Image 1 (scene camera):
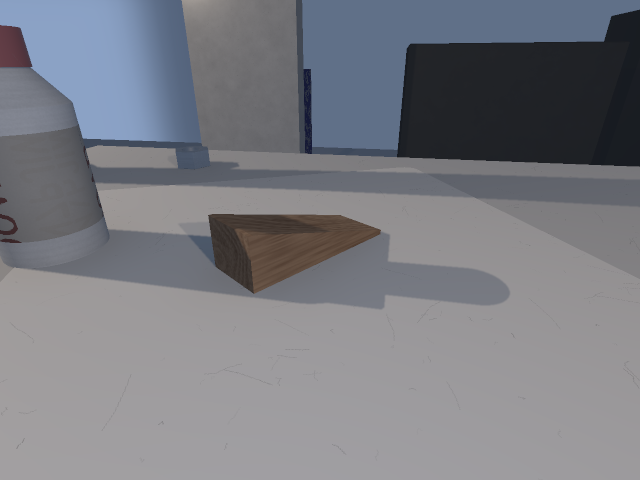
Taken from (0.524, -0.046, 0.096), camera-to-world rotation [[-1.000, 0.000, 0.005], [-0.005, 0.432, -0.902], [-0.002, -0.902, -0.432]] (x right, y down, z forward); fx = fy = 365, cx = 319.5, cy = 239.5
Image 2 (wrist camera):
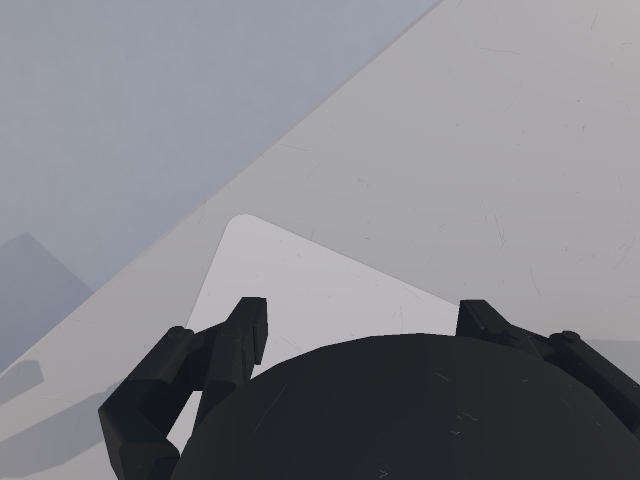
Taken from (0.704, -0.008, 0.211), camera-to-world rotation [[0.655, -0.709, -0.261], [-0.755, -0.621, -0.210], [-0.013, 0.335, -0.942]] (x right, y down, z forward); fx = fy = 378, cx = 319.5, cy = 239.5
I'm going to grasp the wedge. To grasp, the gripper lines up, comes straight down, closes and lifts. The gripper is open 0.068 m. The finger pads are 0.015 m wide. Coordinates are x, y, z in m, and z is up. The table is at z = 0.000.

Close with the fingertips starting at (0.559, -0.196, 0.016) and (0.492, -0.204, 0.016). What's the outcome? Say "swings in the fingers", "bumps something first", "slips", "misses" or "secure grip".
bumps something first
